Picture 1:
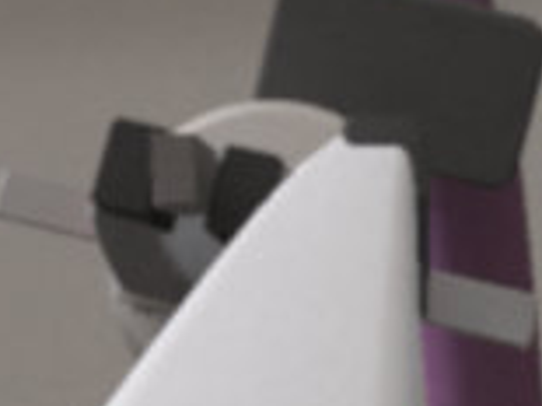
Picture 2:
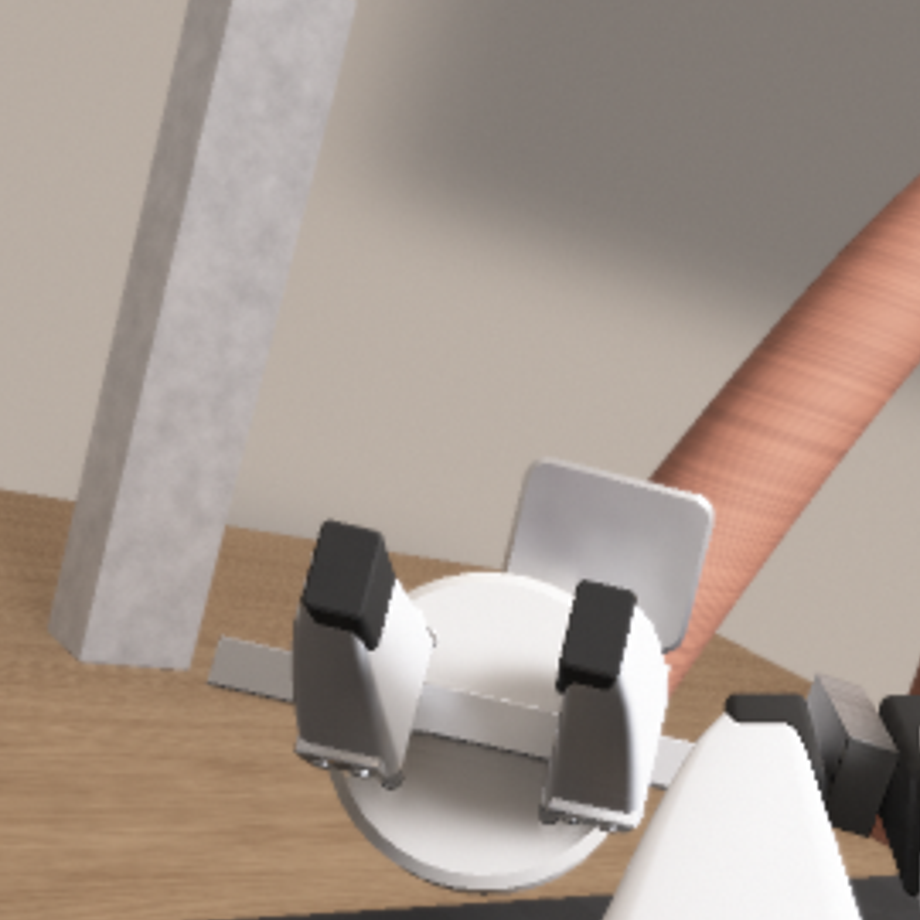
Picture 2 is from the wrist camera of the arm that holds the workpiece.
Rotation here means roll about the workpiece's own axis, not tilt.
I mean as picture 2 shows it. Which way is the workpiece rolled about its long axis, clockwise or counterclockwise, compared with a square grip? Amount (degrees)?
18 degrees clockwise
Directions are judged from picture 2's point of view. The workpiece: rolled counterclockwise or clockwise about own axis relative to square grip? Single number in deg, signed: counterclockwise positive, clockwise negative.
-18
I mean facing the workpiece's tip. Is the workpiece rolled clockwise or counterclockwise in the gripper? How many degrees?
18 degrees counterclockwise
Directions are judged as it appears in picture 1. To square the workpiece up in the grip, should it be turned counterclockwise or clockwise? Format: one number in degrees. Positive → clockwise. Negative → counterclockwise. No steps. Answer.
18
